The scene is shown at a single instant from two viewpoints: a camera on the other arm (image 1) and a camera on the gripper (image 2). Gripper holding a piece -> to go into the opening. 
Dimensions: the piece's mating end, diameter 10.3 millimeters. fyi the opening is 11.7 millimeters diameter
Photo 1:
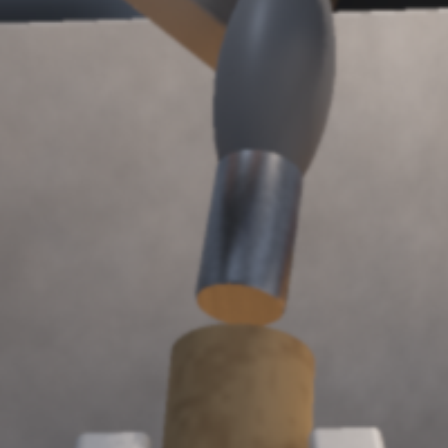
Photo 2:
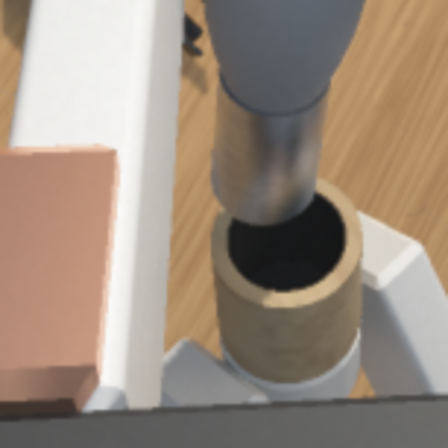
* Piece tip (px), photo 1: (239,305)
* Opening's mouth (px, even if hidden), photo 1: (242,359)
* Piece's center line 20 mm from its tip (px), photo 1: (263,151)
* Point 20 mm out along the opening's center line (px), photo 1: (253,201)
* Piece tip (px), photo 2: (263,181)
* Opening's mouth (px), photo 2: (286,237)
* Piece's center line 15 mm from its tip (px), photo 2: (274,82)
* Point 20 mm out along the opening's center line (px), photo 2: (282,112)
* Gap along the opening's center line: 7.8 mm
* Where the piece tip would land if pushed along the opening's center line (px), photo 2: (266,227)
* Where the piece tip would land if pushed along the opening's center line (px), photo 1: (235,368)
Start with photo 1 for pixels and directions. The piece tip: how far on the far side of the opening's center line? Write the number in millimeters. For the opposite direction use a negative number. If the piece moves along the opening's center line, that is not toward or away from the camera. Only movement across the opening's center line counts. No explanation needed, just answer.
2.3
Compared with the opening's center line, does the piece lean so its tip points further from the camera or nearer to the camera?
Further
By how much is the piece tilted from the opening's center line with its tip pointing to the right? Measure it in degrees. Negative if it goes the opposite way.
-4
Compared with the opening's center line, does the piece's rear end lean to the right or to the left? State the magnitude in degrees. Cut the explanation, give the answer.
Right, 4°
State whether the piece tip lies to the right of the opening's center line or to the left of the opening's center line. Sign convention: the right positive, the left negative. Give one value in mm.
-0.7
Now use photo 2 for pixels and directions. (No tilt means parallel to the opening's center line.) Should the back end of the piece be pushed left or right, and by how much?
Left, 6°
